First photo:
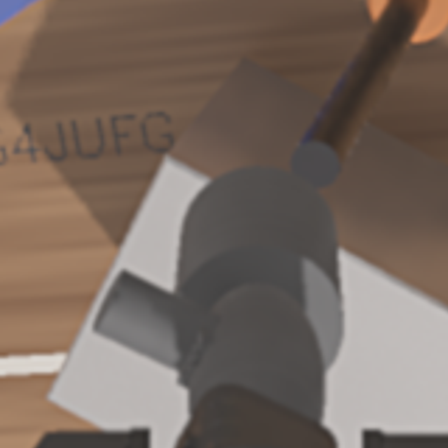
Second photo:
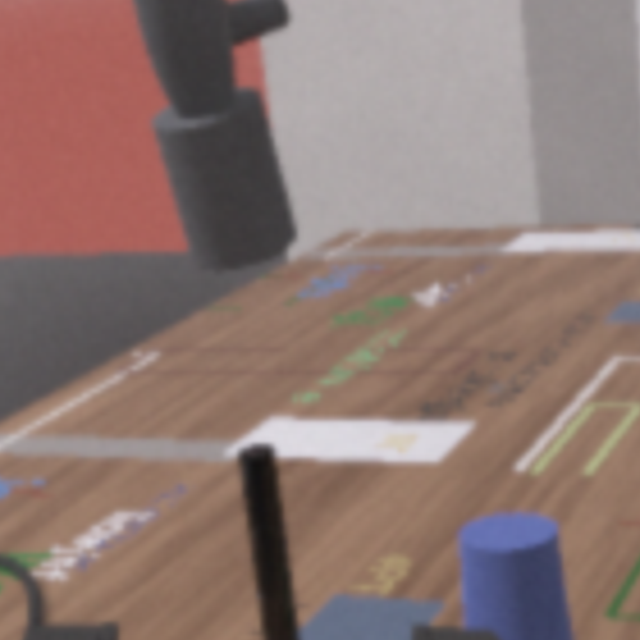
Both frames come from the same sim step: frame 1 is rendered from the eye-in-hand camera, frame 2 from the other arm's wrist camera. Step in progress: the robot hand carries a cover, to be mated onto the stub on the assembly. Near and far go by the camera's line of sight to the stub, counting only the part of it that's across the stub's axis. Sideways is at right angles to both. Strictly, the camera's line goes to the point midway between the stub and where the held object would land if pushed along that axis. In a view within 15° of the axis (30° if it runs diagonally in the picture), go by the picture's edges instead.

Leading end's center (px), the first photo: [258, 238]
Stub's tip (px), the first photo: [315, 165]
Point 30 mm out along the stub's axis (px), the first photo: [255, 267]
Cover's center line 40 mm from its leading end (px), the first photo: [256, 427]
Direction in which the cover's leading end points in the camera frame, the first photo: [-0.03, -0.31, 0.95]
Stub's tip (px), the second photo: [256, 449]
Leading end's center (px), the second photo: [245, 247]
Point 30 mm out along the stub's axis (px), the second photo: [228, 246]
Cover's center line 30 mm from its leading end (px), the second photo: [187, 39]
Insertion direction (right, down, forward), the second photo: [0.12, 0.96, 0.27]
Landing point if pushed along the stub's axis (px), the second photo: [272, 452]
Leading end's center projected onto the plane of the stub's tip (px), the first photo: [318, 138]

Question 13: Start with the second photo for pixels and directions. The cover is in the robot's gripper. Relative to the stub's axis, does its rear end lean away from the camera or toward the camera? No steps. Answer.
Toward

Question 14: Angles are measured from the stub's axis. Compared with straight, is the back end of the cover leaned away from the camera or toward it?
Toward the camera

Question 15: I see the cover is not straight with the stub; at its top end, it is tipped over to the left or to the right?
It is tipped to the left.

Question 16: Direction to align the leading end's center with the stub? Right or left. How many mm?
Left, 2.2 mm

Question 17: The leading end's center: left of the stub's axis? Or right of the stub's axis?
Right

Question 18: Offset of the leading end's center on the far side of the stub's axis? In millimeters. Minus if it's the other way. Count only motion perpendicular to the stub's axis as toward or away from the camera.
-2.2

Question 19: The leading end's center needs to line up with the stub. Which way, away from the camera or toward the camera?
Away
